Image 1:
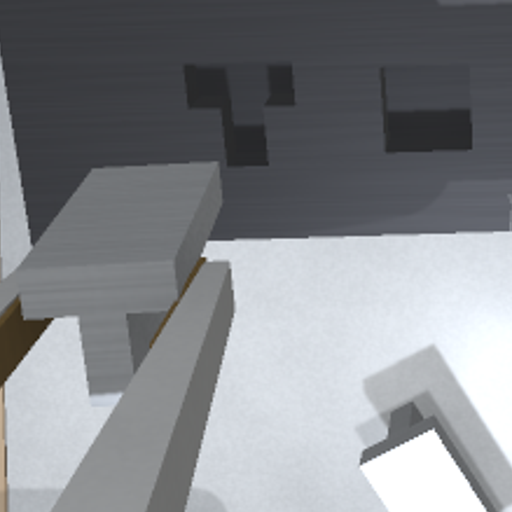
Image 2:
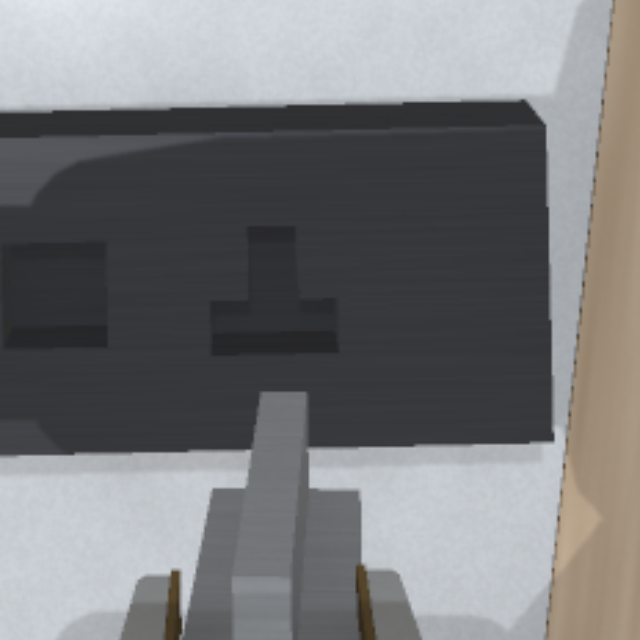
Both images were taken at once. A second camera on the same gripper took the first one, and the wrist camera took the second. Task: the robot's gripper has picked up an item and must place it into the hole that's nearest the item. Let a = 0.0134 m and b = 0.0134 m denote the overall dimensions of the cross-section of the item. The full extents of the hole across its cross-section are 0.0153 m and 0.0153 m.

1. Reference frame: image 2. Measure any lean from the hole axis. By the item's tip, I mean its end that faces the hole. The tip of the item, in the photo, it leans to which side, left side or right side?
right
